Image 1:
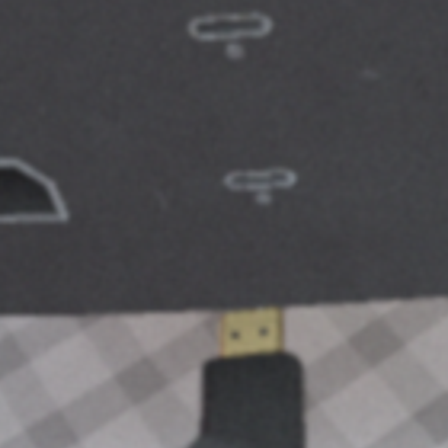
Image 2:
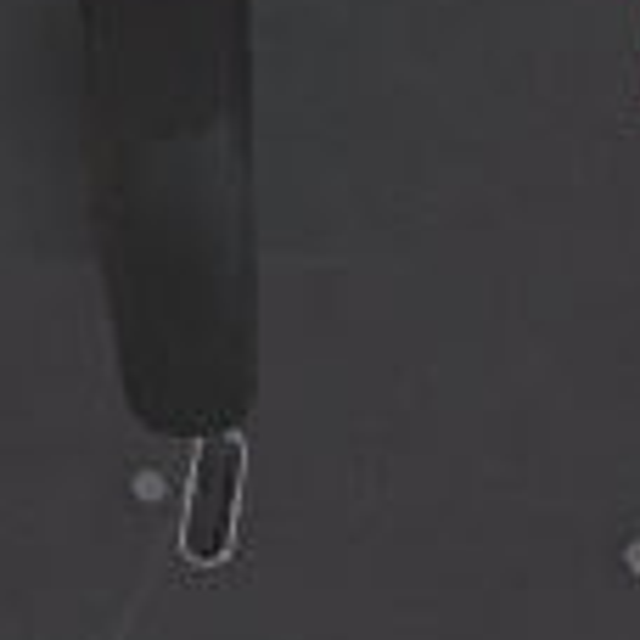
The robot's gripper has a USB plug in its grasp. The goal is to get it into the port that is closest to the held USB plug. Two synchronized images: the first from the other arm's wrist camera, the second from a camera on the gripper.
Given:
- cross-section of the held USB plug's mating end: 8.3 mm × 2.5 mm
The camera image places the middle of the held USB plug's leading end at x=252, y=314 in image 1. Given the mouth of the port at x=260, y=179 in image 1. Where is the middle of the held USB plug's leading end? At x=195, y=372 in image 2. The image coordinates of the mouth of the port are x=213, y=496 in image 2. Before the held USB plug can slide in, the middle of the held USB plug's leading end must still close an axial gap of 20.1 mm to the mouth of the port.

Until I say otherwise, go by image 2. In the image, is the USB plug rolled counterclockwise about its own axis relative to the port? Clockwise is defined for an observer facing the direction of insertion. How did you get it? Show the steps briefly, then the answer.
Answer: Across its tip, its midline runs from x=173, y=373 to x=217, y=372
Matched to the port, that would run from x=174, y=369 to x=217, y=376
So it's rolled about 9° counterclockwise
Answer: yes
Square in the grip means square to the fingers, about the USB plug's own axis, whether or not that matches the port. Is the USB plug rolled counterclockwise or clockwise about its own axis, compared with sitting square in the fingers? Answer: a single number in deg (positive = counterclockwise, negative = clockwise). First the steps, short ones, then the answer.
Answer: Across its tip, its midline runs from x=173, y=373 to x=217, y=372
Square in the fingers, that would run from x=173, y=373 to x=217, y=372
So it's rolled about 0°
Answer: 0
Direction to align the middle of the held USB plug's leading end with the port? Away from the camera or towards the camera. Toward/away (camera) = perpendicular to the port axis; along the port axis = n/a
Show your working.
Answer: Image 2: tip at x=195, y=372, port at x=213, y=496
Image 1: tip at x=252, y=314, port at x=260, y=179
Let g be the gap along the axis, d the offset away from image 2's camera, and s the offset to the right in image 2
s ≈ -0.3 mm
In image 2 it looks 7.1 mm out along the axis: 0.29 g + 0.96 d = 7.1
In image 1 it looks 17.1 mm out along the axis: 0.83 g + 0.19 d - 0.52 s = 17.1
Solving: g = 20.1 mm, d = 1.3 mm
Answer: towards
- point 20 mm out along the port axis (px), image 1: x=260, y=311
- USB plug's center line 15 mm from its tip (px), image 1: x=252, y=423
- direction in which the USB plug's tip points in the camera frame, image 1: [-0.04, -0.71, 0.70]
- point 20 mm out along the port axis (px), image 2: x=204, y=394
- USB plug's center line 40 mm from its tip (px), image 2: x=164, y=56
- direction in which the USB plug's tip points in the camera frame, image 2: [0.01, 0.23, 0.97]
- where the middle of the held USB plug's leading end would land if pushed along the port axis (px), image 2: x=206, y=478
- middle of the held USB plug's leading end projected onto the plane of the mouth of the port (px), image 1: x=252, y=182
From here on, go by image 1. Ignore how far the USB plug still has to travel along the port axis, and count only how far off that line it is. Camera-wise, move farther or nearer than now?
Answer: Nearer
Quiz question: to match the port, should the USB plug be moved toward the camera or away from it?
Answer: Toward it
